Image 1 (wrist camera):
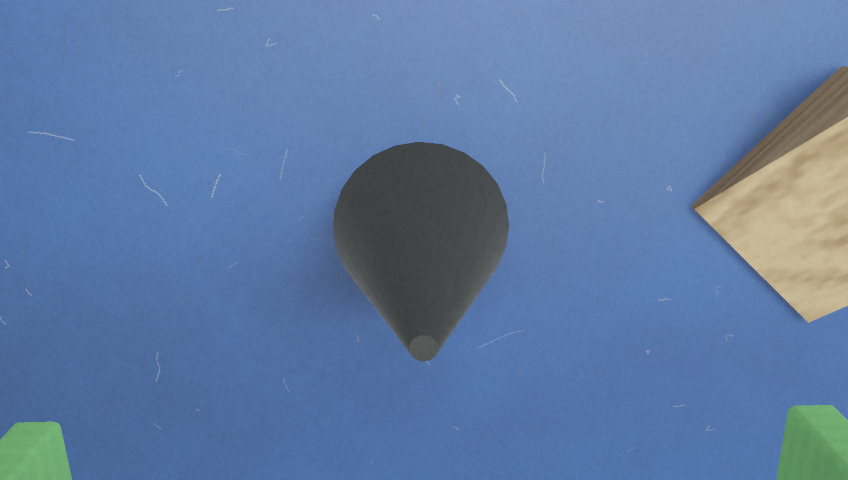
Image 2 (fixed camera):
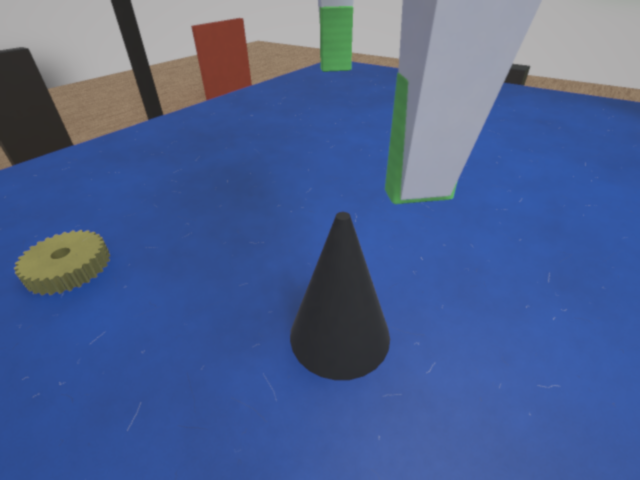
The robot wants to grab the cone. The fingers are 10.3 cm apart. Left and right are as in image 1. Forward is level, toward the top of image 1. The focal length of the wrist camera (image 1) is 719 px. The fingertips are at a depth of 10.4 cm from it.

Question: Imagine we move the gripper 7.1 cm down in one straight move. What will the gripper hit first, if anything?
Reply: Nothing

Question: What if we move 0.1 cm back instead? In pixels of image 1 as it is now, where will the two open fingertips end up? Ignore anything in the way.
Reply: [70, 464] and [779, 448]

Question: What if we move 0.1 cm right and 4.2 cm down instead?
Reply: [171, 328] and [685, 317]
